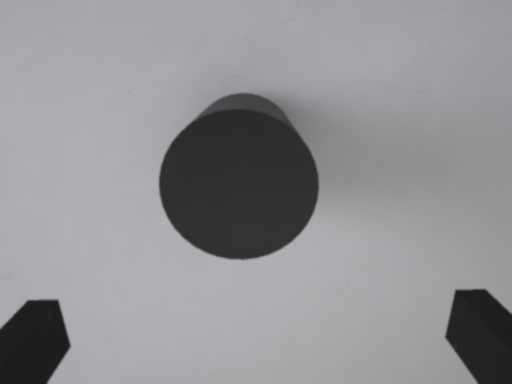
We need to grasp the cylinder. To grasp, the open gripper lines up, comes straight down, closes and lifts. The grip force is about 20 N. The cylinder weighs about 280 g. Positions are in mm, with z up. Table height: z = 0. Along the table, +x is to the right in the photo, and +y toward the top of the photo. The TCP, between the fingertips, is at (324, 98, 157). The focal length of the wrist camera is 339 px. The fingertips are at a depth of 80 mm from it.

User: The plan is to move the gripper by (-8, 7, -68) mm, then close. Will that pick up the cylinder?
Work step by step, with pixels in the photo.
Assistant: Open fingertips: (128, 190) and (343, 185)
Their height above the table: 89 mm
Way in: clear.
Between the pads: nothing. They close 3 mm short of it.
Answer: No

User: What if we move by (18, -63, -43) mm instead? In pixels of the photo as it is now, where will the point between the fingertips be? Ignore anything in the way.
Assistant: (298, 365)

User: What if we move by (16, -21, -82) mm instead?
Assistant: (288, 233)
